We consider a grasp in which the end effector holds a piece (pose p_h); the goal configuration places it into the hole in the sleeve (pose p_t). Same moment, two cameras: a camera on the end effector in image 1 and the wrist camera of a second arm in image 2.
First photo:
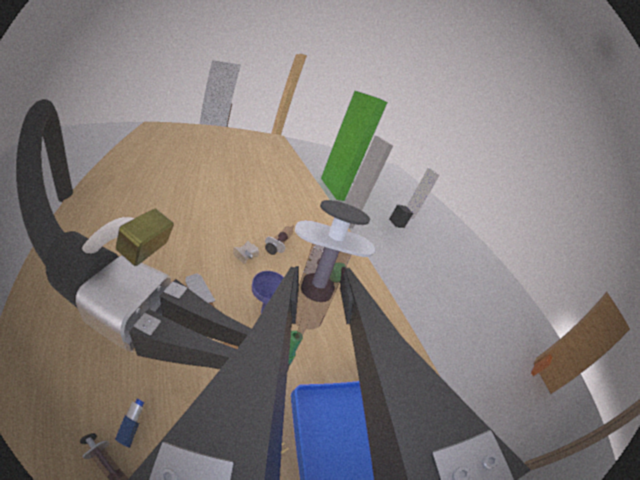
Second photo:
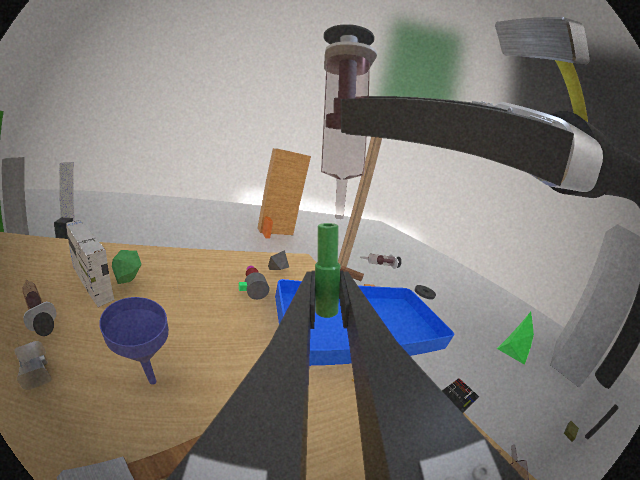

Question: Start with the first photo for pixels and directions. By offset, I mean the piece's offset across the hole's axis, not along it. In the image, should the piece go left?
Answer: Yes
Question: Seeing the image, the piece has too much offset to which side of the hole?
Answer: The right
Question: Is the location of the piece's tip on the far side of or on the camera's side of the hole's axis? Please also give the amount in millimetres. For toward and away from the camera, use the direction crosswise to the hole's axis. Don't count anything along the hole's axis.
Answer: Camera's side, 5.4 mm
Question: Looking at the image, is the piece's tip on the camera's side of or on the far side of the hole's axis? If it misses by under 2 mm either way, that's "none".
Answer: Camera's side
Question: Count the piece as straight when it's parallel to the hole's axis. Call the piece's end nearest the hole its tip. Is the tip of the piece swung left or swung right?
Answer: It's swung right.
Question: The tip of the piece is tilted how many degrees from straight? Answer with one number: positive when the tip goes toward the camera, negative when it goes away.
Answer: -3.7°
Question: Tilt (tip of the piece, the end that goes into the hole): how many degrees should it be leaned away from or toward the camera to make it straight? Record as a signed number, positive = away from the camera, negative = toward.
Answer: -3.7°
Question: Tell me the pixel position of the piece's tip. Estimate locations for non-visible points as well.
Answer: (298, 338)
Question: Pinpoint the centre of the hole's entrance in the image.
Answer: (296, 335)
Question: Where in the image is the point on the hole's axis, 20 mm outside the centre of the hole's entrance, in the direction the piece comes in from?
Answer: (305, 317)
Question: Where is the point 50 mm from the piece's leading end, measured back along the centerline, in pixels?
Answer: (318, 286)
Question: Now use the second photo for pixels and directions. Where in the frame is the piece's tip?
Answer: (339, 218)
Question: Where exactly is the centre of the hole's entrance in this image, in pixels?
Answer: (328, 225)
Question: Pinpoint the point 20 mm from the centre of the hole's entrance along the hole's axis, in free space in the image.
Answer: (328, 186)
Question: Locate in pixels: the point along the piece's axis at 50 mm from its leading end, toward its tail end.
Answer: (345, 121)
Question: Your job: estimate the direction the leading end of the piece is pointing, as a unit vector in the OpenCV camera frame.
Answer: [-0.05, 0.94, 0.35]
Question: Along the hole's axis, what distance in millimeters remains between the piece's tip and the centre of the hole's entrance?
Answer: 3.6 mm
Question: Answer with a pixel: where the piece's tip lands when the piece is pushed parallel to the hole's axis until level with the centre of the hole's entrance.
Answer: (339, 224)
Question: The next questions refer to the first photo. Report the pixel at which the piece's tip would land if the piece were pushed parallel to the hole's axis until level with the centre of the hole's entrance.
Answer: (296, 341)
